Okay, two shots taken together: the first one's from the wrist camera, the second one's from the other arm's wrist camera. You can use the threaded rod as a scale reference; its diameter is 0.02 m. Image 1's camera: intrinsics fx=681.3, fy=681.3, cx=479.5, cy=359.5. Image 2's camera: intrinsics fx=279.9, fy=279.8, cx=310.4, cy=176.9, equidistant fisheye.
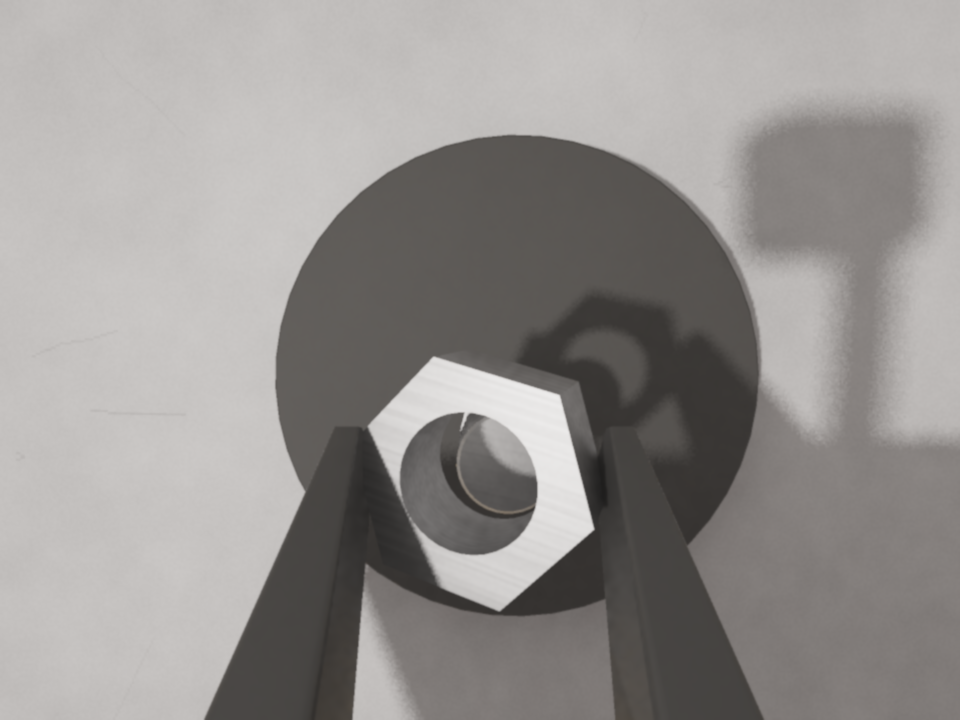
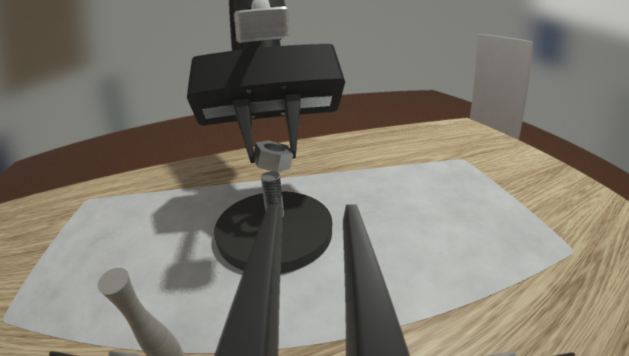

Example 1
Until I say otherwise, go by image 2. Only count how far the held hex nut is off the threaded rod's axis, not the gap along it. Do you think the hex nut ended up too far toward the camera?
Yes
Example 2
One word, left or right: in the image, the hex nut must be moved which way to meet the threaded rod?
left
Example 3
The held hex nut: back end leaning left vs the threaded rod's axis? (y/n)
no
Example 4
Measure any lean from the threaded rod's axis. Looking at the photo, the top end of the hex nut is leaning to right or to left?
right
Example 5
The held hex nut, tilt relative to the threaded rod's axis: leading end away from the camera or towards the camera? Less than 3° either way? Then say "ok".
ok
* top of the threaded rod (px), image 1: (508, 463)
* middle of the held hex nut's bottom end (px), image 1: (498, 457)
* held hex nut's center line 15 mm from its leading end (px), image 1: (470, 480)
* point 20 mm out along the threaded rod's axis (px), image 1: (512, 491)
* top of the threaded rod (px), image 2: (270, 175)
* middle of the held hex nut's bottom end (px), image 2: (271, 164)
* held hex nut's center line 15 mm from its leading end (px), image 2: (274, 149)
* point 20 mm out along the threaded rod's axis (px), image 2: (268, 156)
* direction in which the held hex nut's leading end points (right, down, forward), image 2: [-0.24, 0.89, 0.39]
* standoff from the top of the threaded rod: 0.0141 m
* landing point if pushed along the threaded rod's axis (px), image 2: (272, 177)
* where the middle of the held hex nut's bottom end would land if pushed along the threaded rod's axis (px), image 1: (497, 442)
